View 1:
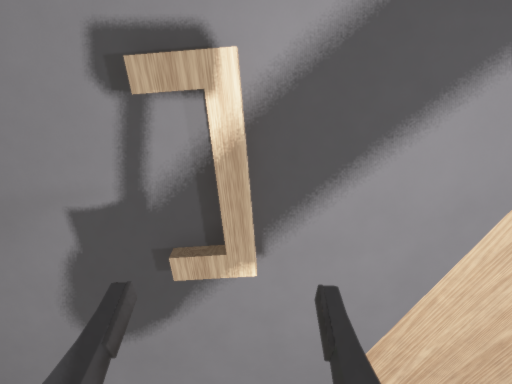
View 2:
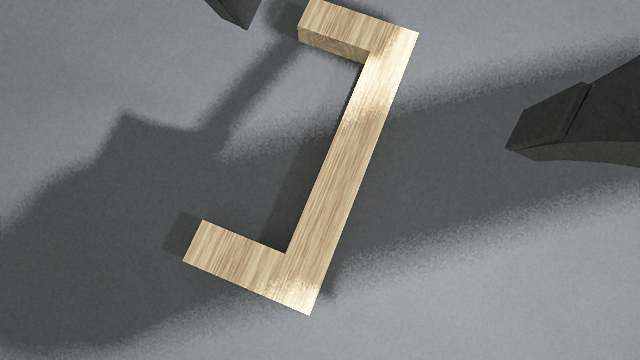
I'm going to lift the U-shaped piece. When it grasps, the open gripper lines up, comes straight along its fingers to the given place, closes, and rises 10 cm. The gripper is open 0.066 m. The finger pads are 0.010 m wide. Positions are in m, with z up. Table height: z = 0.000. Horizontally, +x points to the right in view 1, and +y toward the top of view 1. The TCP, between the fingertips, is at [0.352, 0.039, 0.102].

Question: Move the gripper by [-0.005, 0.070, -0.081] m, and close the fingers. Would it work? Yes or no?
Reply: No

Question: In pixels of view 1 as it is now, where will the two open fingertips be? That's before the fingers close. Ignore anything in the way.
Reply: [162, 76] and [289, 78]
